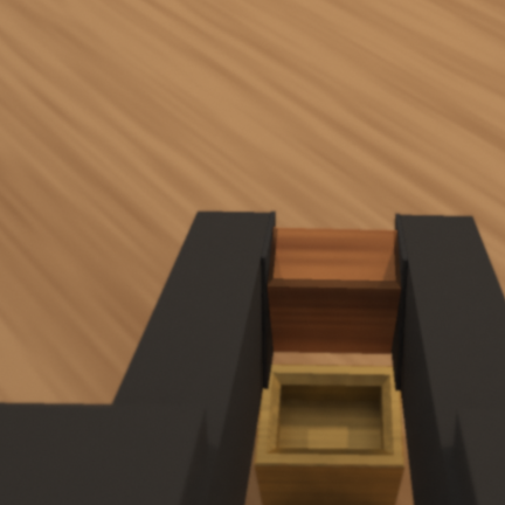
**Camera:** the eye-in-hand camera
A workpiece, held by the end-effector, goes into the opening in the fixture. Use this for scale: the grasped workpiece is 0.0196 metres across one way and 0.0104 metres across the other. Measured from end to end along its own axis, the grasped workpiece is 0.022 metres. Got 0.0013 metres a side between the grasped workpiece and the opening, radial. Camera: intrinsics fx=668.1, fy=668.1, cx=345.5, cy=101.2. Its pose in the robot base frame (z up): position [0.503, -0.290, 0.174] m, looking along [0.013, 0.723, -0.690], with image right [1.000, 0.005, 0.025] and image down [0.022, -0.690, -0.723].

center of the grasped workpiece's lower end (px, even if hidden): (332, 326)
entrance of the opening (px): (330, 412)
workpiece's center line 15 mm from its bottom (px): (334, 280)
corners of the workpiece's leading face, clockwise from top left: (283, 303), (383, 305), (385, 351), (279, 349)
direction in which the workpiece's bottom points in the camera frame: [-0.03, 0.72, 0.69]
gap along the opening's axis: 34.6 mm
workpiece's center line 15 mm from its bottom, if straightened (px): (333, 280)
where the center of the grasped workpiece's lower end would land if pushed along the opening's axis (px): (330, 407)
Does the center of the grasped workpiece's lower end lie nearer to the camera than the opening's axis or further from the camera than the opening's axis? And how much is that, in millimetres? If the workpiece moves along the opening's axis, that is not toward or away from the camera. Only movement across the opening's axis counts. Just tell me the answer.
1.0 mm further
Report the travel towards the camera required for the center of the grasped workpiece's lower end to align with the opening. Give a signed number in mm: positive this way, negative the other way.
1.0
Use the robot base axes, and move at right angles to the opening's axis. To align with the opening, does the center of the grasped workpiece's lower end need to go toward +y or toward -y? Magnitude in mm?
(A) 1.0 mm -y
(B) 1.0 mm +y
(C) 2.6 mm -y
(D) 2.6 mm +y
A
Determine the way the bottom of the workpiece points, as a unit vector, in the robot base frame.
[0.00, 0.00, -1.00]
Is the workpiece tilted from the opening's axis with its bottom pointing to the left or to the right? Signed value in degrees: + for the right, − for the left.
-0.2
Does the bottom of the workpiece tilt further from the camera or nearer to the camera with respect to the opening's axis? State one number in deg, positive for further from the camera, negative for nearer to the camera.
-0.1
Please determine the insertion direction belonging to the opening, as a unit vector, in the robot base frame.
[0.00, 0.00, -1.00]
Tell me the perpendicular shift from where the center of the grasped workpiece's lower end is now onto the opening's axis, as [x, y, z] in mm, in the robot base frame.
[0.0, -1.0, 0.0]
